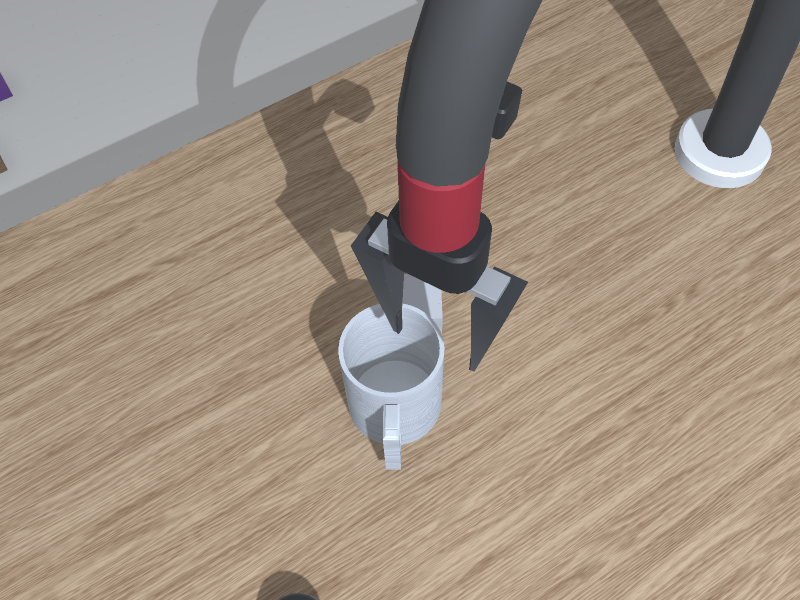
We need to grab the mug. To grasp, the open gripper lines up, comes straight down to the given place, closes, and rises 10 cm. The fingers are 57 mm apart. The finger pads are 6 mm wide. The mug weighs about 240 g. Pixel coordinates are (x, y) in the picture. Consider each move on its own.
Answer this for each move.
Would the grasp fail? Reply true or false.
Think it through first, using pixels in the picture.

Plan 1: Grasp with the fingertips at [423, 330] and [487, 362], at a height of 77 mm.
Way in: a finger hits the mug at [422, 315].
Answer: true

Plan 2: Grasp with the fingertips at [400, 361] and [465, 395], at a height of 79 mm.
Way in: clear.
The fingers overlap it by 20 mm from their tips.
Width at the pads: 3 mm
Once gripped, the pads press on it head-on.
Weight: about 240 g
Center of mass: [393, 386], 36 mm horizontally from the middle of where it's gripped
The pads can hold that.
Answer: false

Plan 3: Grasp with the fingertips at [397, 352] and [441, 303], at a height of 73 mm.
Way in: clear.
The fingers overlap it by 26 mm from their tips.
Width at the pads: 3 mm
Once gripped, the pads press on it head-on.
Weight: about 240 g
Center of mass: [393, 386], 43 mm horizontally from the middle of where it's gripped
The pads can hold that.
Answer: false

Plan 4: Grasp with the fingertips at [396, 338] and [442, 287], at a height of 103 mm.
Way in: clear.
Between the pads: nothing. They close 4 mm short of it.
Answer: true

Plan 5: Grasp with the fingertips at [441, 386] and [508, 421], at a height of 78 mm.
Way in: a finger hits the mug at [437, 372].
Answer: true
